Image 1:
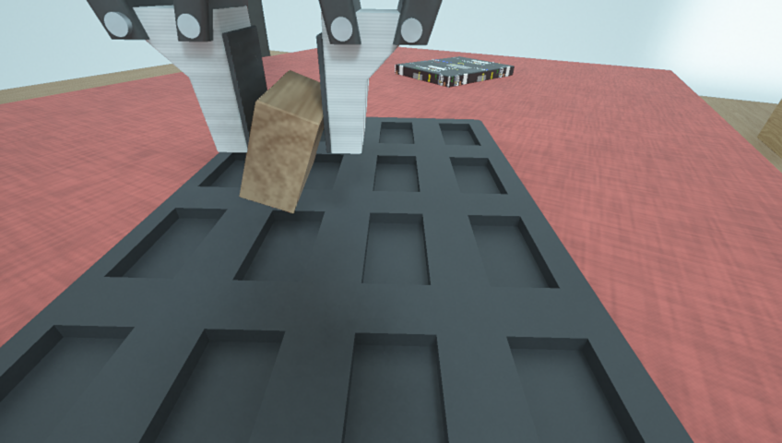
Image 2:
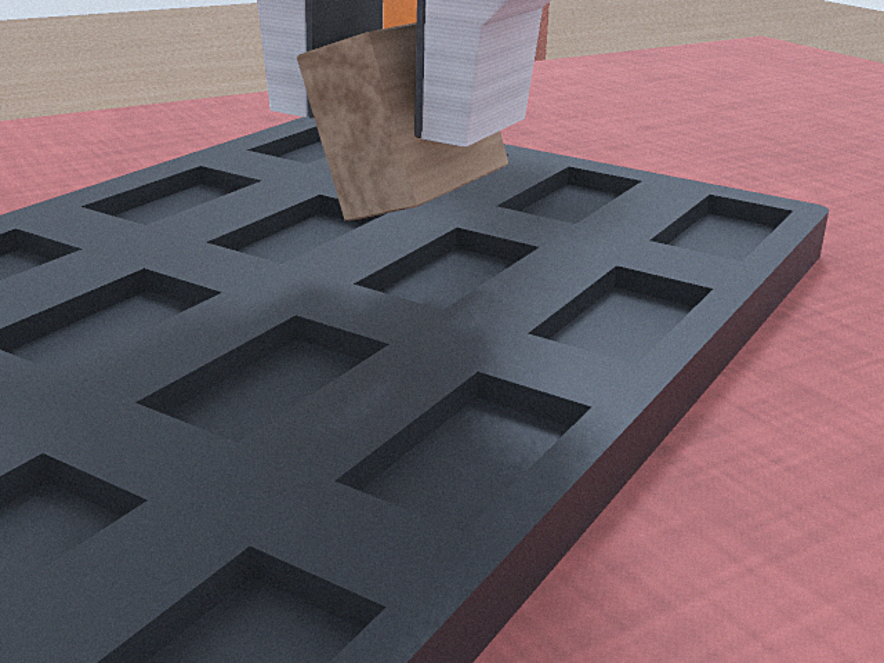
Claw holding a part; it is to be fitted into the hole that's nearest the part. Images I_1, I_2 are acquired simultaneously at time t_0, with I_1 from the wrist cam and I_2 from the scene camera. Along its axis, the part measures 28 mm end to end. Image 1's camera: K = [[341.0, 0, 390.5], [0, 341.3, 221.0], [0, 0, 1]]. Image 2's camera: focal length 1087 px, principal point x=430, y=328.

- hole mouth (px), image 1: x=285, y=240
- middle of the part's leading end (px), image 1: x=281, y=178
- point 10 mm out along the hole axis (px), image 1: x=280, y=214
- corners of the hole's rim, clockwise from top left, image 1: x=272, y=210, x=325, y=211, x=301, y=281, x=232, y=280
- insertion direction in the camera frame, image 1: [-0.02, 0.83, 0.56]
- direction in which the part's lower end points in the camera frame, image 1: [-0.38, 0.75, 0.54]
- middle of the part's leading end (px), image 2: x=430, y=192
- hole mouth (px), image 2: x=450, y=264
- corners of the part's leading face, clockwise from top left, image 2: x=345, y=222, x=442, y=179, x=509, y=164, x=417, y=207
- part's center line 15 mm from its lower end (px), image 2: x=407, y=107
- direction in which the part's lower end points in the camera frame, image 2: [0.27, 0.94, 0.22]
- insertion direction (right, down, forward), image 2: [-0.03, 0.90, 0.43]
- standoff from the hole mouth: 17.2 mm
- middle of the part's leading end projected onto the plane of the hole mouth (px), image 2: x=428, y=283
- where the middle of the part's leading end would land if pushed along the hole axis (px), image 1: x=289, y=223
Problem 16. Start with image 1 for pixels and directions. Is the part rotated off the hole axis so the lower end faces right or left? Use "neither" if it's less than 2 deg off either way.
left
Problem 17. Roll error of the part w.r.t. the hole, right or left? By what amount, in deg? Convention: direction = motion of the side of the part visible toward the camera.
2 deg right
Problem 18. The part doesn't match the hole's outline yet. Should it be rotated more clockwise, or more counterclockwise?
It should be rotated more clockwise.
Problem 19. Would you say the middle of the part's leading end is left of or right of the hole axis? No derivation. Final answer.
right
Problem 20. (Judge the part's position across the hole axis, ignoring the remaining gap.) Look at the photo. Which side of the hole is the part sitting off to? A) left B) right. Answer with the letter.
B
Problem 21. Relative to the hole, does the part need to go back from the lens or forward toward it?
Forward toward the lens, 9.7 mm.
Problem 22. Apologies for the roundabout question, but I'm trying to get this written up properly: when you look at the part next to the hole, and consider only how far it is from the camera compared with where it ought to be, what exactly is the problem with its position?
It's too far from the camera
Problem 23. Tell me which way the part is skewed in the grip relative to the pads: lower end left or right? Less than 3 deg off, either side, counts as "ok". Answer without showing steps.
left
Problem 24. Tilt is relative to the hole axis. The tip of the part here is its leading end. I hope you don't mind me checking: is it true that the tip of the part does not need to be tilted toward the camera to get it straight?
No
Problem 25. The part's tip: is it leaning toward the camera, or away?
away
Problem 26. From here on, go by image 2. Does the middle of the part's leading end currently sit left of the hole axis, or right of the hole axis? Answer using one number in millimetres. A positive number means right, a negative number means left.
-4.0
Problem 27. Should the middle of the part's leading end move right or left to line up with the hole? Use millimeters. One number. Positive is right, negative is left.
+4.0
